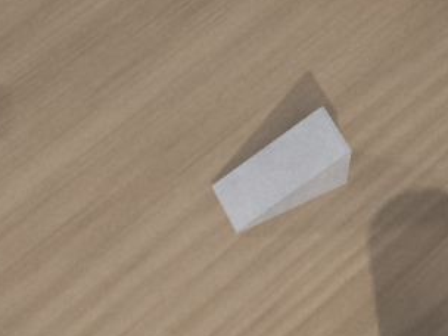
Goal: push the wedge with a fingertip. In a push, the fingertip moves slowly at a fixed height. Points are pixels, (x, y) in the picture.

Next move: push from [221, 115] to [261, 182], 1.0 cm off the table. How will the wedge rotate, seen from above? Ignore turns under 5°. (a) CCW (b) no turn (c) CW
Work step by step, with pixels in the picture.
In the picture, it goes mostly down.
The center of mass is at [295, 168].
The push's line passes left of the center of mass.
Pushing down, left of the center of mass, turns it counterclockwise.
Answer: a
